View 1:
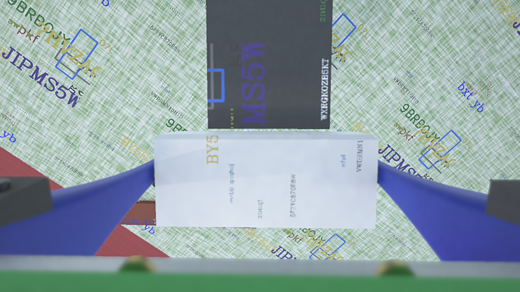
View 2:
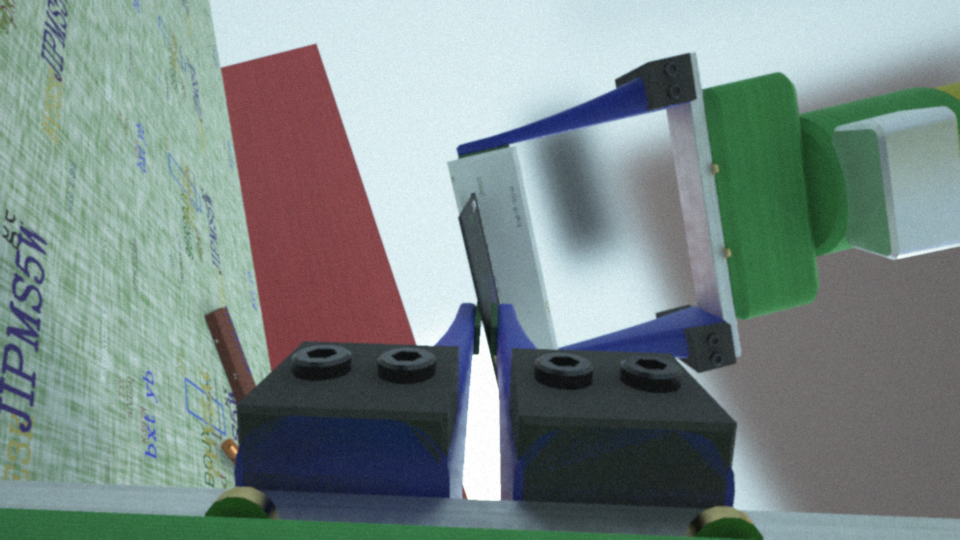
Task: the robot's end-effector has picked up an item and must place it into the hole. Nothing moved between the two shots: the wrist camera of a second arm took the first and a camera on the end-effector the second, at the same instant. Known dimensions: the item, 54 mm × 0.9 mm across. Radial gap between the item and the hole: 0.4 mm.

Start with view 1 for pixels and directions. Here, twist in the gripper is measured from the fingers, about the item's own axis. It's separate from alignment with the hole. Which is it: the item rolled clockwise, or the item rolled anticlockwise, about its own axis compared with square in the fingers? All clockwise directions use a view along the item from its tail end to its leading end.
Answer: Anticlockwise
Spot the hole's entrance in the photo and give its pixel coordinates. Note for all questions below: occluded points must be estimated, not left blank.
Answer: (268, 131)
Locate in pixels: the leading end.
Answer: (268, 129)
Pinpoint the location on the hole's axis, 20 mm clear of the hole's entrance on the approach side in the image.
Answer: (269, 86)
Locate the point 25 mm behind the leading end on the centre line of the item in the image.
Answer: (268, 71)
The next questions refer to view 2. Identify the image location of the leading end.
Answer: (488, 264)
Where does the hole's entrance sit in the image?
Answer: (488, 263)
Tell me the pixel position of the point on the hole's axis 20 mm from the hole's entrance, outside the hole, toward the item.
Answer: (488, 273)
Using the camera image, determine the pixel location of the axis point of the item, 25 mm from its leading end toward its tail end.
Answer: (488, 278)
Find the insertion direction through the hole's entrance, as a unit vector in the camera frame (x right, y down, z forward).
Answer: [0.03, -0.18, 0.98]
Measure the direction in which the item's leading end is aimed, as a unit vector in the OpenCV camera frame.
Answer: [0.03, -0.18, 0.98]
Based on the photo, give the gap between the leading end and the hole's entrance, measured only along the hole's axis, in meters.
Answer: 0.001
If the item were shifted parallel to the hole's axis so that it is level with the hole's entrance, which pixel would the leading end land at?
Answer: (488, 264)
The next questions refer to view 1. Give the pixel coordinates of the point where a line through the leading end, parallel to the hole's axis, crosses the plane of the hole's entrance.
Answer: (268, 131)
